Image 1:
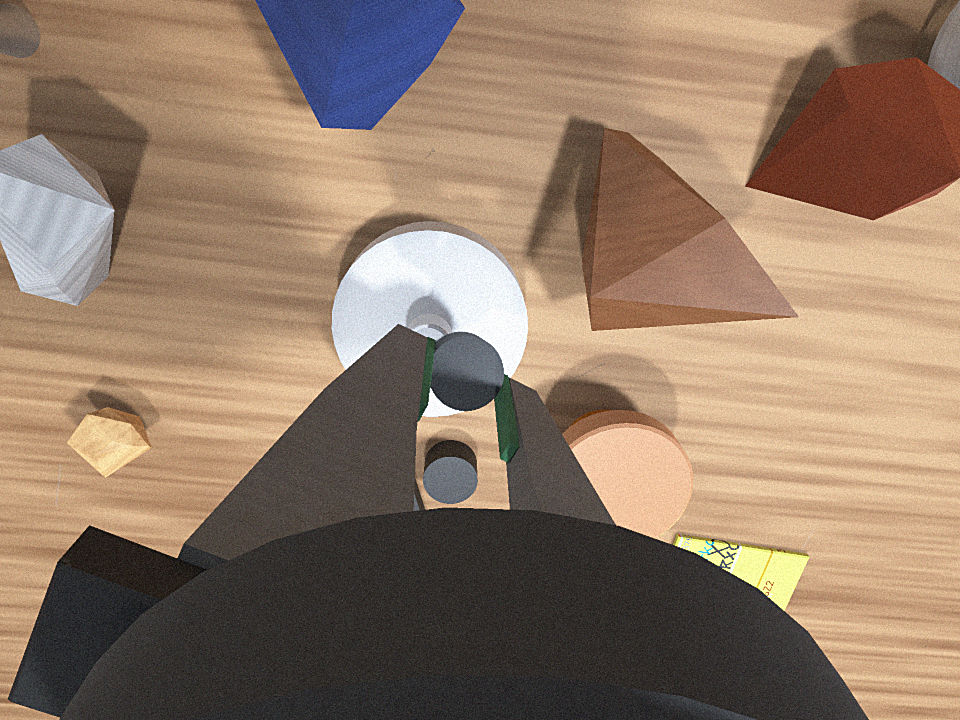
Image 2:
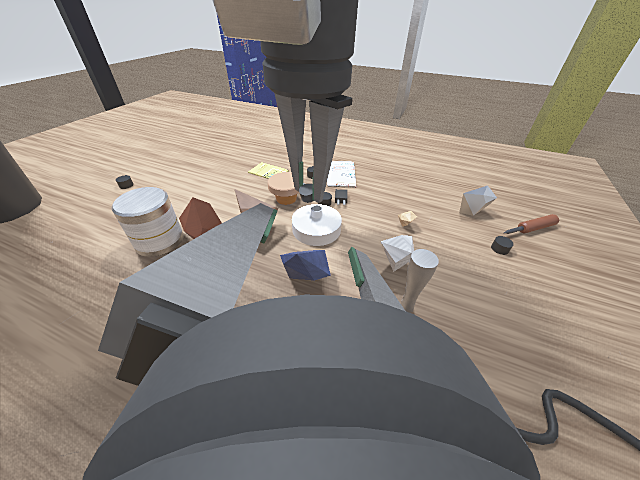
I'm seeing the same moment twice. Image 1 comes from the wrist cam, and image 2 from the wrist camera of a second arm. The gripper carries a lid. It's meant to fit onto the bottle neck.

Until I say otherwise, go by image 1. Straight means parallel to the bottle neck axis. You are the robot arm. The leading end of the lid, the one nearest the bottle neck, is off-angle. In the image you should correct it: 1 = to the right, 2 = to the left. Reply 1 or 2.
1
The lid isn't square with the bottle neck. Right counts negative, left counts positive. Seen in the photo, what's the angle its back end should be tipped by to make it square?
5°
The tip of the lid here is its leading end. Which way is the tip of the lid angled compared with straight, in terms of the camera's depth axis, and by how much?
Away from the camera, 14°
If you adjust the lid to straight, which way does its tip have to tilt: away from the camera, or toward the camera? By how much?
Toward the camera, 14 degrees
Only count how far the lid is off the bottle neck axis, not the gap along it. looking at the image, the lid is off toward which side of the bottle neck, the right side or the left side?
the right side
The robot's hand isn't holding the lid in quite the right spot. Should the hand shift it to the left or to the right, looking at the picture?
It should shift it to the left.
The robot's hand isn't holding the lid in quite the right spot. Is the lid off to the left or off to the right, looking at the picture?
It's off to the right.
